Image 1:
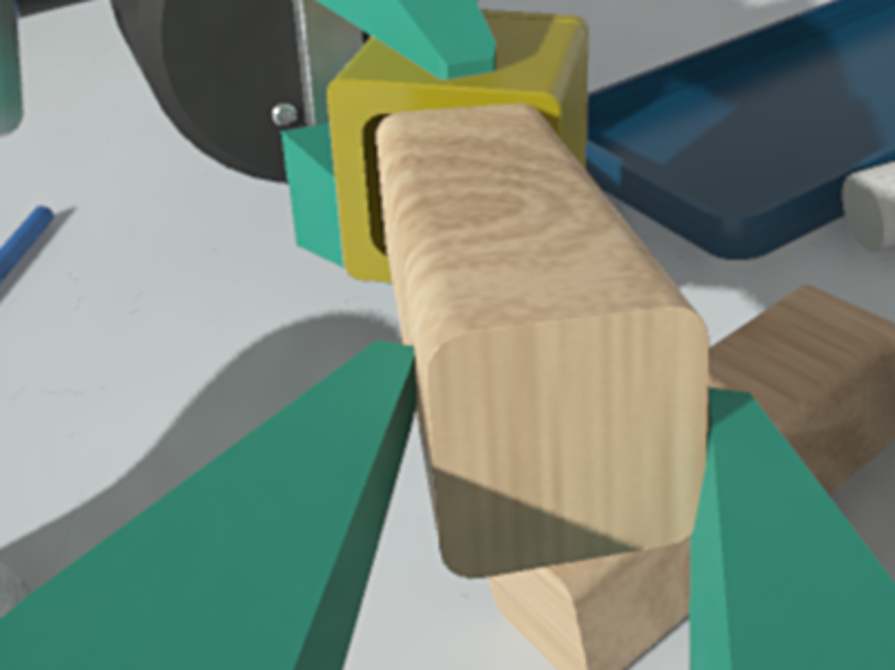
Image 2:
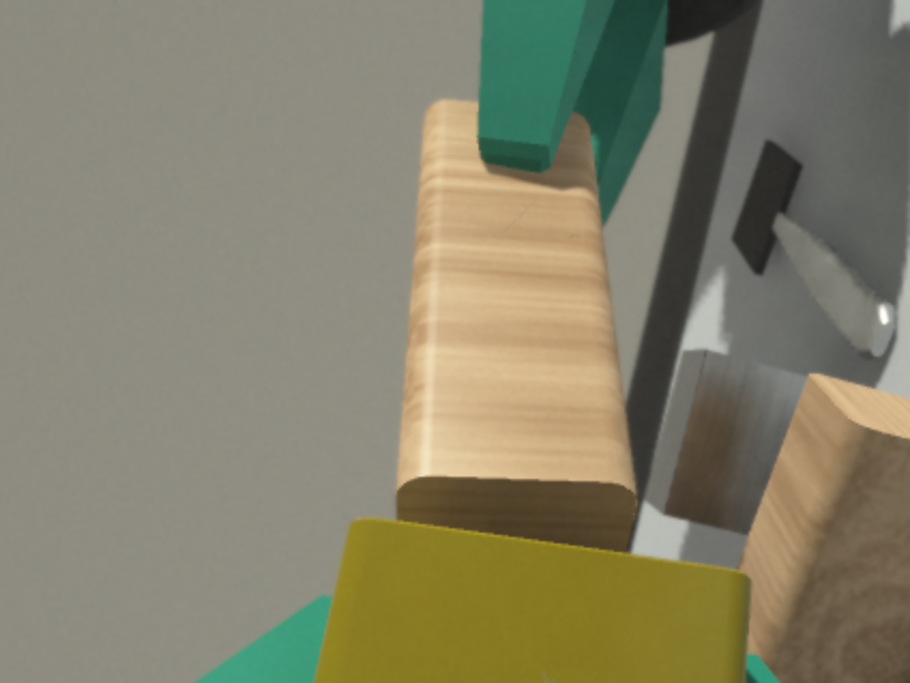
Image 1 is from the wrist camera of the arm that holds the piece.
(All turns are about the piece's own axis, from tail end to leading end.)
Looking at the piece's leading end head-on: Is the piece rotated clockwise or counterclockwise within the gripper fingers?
Clockwise
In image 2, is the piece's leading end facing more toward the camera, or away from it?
Toward
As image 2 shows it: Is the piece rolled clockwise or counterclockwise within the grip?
Clockwise
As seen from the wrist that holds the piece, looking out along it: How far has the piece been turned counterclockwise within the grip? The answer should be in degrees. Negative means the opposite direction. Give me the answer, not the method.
9
